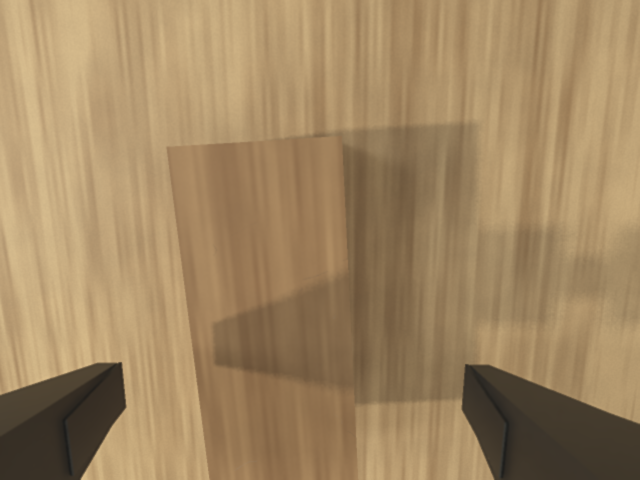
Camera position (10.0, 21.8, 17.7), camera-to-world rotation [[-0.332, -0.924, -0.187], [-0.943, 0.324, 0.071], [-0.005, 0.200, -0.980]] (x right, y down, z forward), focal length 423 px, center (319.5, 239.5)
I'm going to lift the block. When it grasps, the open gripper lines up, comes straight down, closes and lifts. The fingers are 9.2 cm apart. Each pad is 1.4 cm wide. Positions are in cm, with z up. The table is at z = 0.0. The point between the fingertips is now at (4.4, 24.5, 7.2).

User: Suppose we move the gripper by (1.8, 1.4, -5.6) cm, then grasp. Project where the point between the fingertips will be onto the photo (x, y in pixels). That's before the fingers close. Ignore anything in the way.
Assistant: (253, 282)

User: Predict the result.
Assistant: It's held firmly, and lifts cleanly.

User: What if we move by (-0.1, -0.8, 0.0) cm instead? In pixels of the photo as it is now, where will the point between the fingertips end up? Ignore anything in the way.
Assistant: (324, 380)

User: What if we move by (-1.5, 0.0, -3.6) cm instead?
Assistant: (314, 367)

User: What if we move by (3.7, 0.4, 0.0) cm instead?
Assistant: (229, 265)
